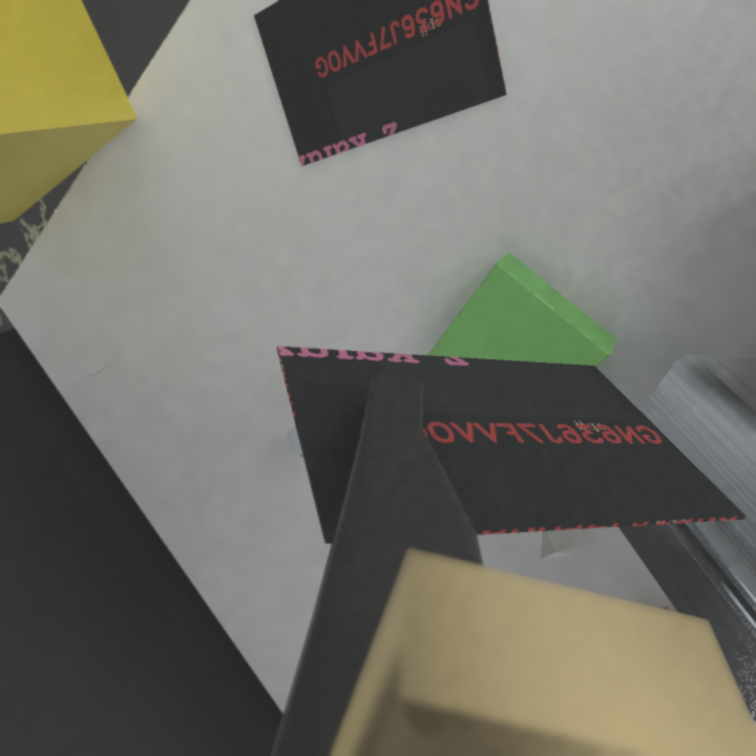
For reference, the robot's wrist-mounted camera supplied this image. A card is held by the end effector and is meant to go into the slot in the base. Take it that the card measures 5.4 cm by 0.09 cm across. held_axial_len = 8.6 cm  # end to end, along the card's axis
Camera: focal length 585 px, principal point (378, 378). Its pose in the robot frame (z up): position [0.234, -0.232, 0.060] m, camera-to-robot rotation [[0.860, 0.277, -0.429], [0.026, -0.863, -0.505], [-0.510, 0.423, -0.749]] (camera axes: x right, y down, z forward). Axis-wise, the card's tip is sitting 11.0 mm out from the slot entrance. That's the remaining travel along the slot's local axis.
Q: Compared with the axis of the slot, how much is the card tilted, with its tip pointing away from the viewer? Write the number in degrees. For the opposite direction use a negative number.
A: -2.3
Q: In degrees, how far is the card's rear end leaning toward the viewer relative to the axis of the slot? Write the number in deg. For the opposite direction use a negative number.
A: -2.3
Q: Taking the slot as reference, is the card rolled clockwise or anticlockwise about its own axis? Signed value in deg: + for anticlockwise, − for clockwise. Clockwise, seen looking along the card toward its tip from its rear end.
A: +6.6
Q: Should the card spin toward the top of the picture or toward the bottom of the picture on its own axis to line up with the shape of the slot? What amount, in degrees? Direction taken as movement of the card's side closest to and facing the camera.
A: down, 6.6°
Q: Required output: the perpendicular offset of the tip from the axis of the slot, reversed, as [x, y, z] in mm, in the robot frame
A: [9.9, -23.6, 13.4]
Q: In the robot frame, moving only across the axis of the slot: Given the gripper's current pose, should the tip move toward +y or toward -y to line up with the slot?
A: -y
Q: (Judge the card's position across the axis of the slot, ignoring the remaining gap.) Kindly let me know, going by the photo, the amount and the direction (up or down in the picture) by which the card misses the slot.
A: Up, 28.4 mm
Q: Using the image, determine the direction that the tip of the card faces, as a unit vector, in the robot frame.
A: [0.67, -0.19, -0.72]
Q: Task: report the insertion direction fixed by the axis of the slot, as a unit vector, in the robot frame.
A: [0.62, -0.18, -0.77]
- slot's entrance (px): (701, 551)
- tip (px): (658, 430)
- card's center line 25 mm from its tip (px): (570, 429)
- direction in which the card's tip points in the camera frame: [0.94, 0.04, 0.35]
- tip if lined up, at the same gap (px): (667, 556)
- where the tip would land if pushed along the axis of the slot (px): (691, 429)
